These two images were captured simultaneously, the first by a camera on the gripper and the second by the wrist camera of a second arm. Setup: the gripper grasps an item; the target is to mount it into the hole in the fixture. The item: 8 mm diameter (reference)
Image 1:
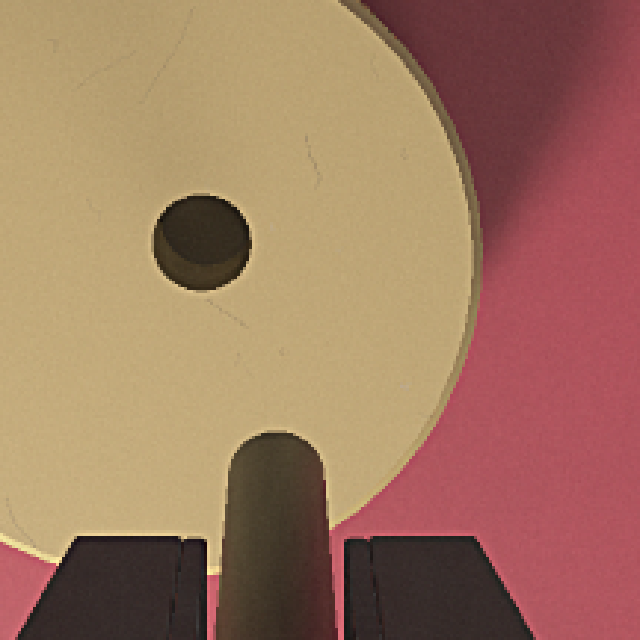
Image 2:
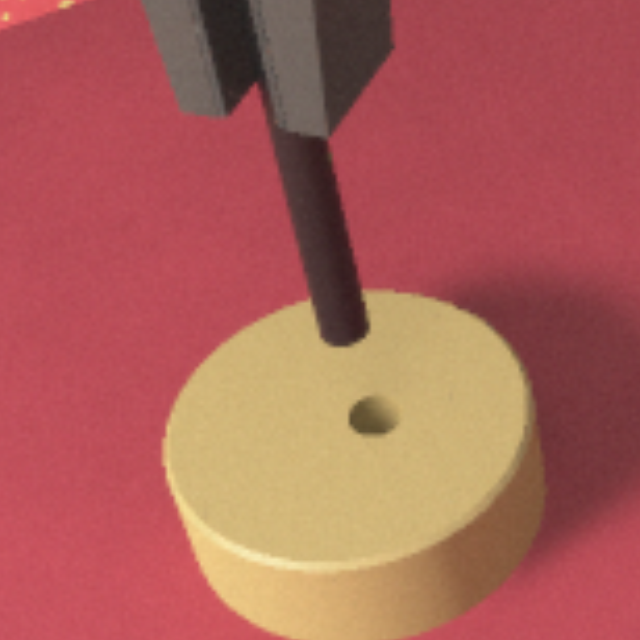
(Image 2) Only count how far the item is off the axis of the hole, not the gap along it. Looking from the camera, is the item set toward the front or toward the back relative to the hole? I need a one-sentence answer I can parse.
It is set toward the front.
